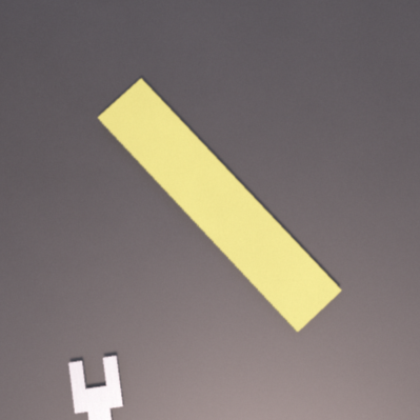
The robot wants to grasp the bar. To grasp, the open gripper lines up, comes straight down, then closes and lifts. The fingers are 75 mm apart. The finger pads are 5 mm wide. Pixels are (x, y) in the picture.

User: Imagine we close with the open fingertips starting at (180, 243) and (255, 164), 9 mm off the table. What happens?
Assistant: It's held firmly, and lifts cleanly.
